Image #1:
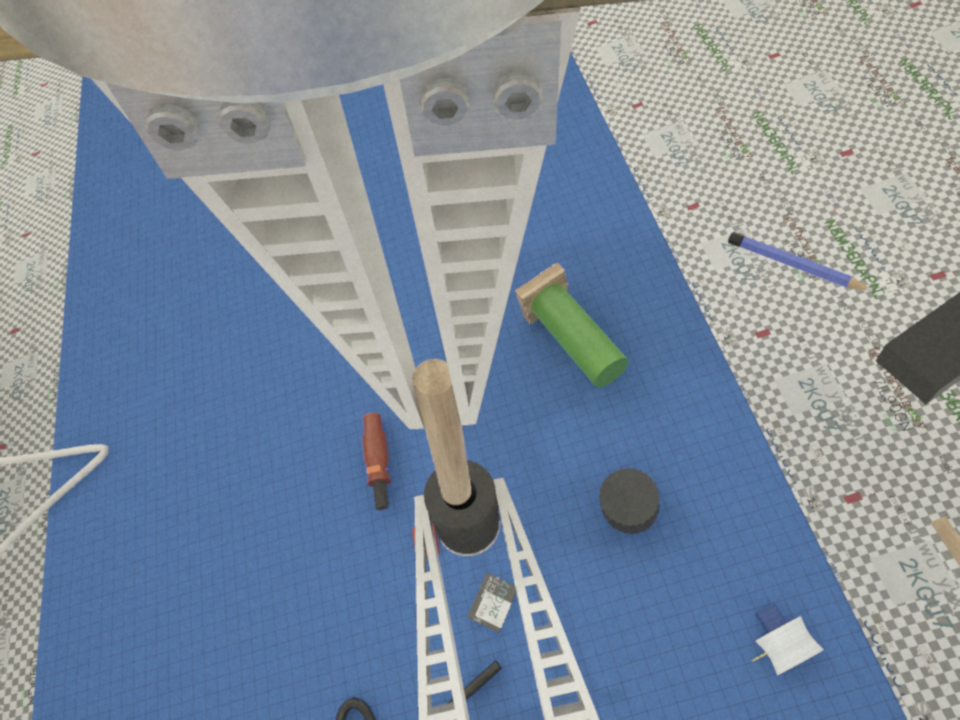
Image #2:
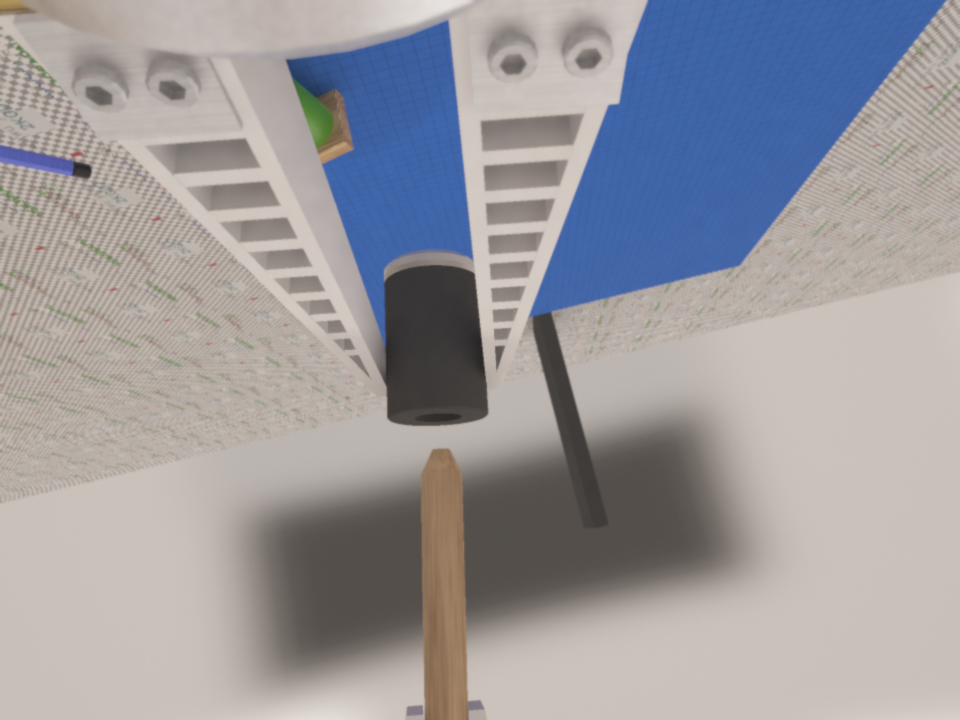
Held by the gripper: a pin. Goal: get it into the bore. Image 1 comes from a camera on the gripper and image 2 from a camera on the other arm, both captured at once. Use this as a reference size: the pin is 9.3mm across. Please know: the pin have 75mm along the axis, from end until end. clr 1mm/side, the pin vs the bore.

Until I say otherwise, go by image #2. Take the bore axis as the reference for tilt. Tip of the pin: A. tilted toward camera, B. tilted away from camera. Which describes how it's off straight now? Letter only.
A
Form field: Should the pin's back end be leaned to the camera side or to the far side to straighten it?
The back end should be leaned 3° to the camera side.
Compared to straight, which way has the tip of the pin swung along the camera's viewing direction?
Toward the camera
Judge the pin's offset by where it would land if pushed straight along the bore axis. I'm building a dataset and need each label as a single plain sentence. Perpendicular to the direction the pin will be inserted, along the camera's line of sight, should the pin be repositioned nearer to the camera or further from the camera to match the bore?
It should be repositioned further from the camera.
